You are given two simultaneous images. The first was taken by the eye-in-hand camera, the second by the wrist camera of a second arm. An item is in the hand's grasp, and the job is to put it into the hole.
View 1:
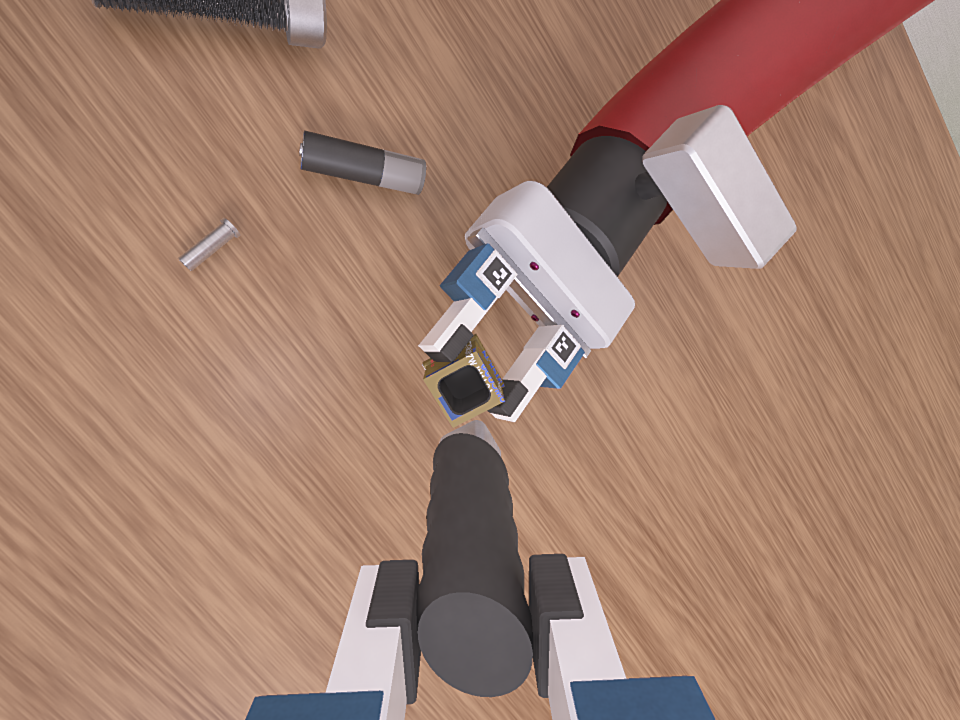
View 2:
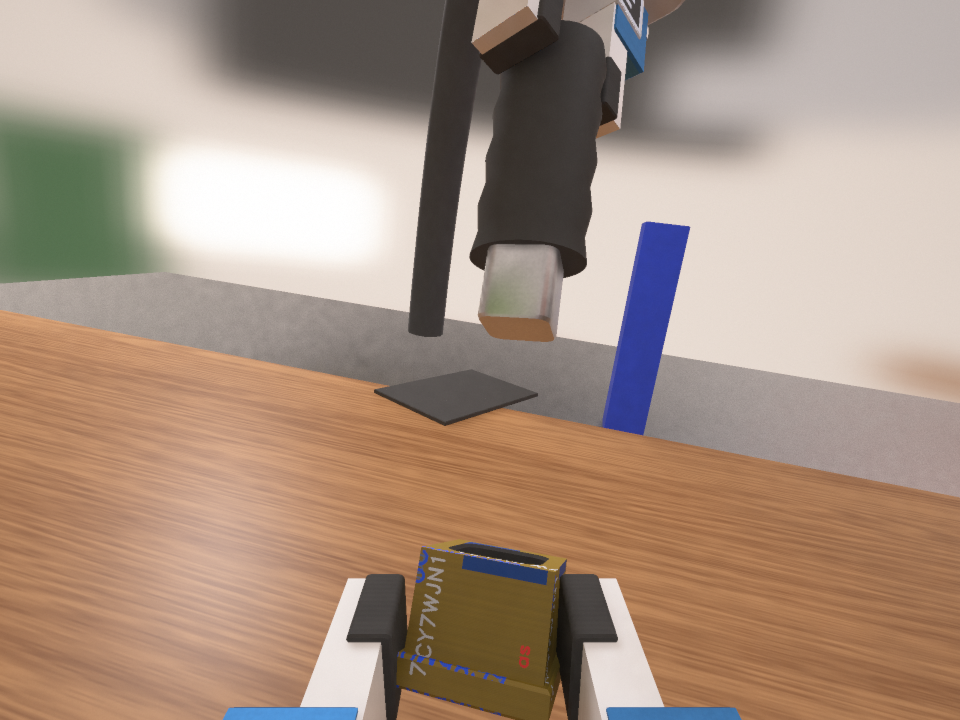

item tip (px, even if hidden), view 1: (470, 447)
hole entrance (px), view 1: (464, 390)
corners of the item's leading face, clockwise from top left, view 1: (437, 438), (480, 417), (502, 455), (461, 475)
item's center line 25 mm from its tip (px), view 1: (471, 483)
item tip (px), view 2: (517, 329)
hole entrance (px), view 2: (500, 553)
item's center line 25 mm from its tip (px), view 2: (529, 241)
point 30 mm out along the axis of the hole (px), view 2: (516, 424)
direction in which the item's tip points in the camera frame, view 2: [-0.14, 0.96, -0.24]
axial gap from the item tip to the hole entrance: 54.0 mm
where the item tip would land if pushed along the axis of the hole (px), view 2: (487, 551)
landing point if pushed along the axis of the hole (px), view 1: (468, 394)
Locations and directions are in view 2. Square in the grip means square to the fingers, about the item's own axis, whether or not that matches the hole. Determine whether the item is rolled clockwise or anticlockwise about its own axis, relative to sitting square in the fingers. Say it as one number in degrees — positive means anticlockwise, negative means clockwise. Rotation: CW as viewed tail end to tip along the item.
27.3
